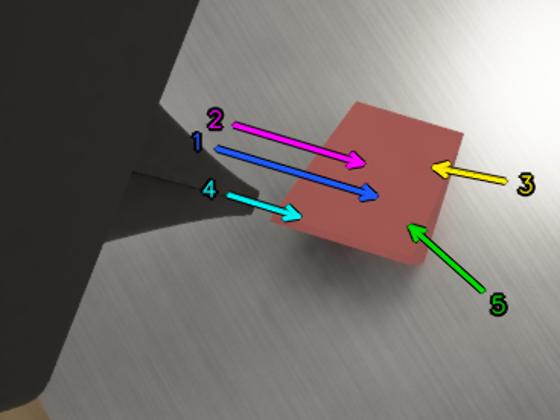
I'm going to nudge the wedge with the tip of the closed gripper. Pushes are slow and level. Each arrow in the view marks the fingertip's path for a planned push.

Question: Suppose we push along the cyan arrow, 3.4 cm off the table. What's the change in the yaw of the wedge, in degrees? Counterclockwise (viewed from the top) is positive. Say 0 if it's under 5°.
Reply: 17
